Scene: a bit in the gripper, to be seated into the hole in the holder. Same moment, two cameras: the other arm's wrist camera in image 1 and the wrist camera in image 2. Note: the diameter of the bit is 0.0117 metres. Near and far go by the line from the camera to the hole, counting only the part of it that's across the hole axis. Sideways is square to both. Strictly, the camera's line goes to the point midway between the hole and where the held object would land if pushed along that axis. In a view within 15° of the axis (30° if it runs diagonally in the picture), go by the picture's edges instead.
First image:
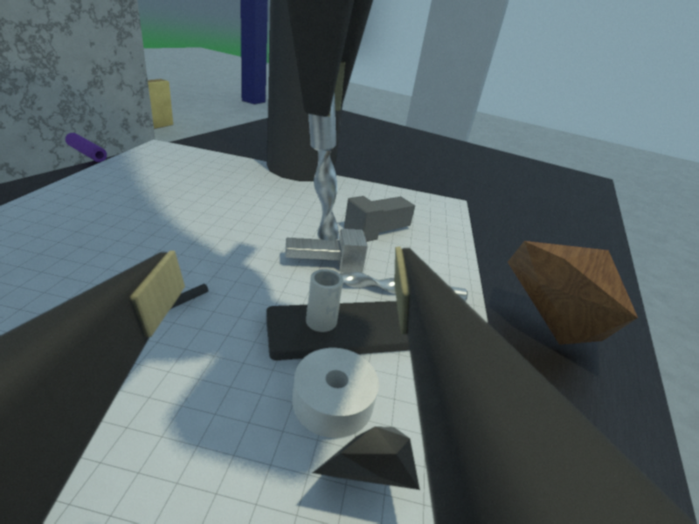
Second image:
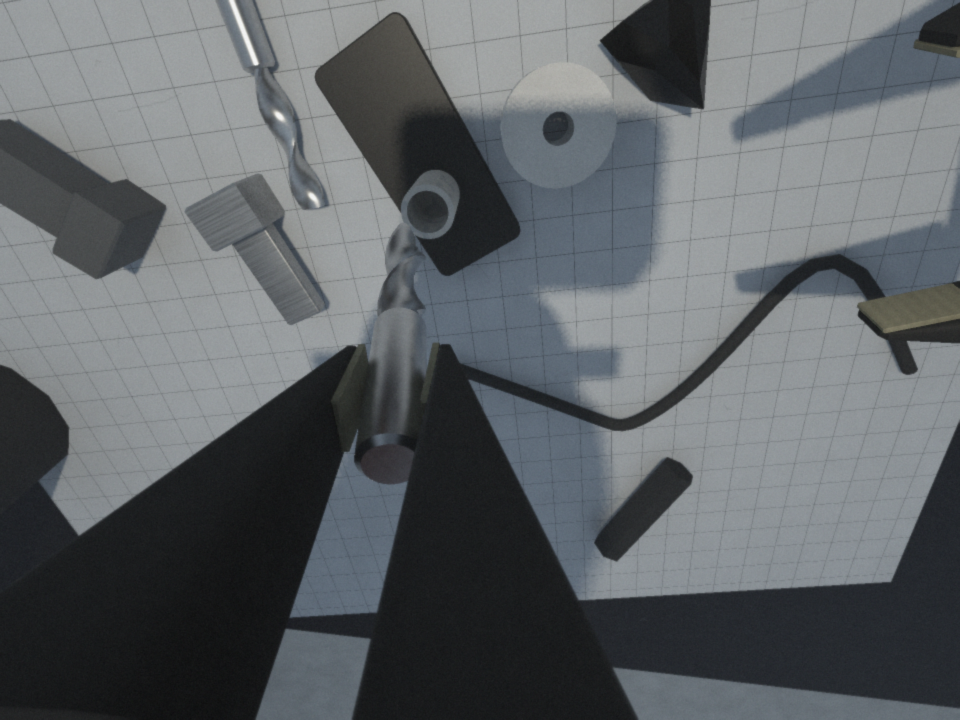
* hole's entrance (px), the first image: (326,278)
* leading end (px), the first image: (328,237)
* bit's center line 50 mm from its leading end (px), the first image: (323,147)
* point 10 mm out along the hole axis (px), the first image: (328,263)
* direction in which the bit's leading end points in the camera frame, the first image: [0.01, 0.80, 0.60]
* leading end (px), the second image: (406,240)
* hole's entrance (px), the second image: (427,212)
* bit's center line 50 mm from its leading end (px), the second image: (400,326)
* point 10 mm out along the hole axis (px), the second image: (424,219)
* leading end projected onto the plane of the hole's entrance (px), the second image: (416,221)
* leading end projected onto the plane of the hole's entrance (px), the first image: (323,273)

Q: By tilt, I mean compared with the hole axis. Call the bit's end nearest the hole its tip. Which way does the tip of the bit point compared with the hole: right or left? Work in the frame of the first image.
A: Right

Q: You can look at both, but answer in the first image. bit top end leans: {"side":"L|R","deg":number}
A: {"side":"L","deg":8}

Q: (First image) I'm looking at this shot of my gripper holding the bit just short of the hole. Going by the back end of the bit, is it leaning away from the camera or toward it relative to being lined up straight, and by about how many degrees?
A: Toward the camera, 4°

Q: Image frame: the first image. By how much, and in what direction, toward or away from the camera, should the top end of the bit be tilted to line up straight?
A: 4° away from the camera

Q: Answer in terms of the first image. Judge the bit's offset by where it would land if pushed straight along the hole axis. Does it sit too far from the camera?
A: Yes.

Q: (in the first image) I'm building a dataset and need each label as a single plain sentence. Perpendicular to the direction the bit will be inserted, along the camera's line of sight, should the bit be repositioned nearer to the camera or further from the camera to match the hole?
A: It should be repositioned nearer to the camera.

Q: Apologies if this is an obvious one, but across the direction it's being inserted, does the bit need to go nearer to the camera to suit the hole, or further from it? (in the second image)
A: nearer

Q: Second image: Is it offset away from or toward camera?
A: Away

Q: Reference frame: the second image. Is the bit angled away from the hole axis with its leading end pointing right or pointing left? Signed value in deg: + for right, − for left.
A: -9

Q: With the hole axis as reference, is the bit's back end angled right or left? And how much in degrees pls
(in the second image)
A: right, 9°

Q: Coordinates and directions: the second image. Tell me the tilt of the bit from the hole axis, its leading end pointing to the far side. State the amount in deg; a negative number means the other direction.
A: -3
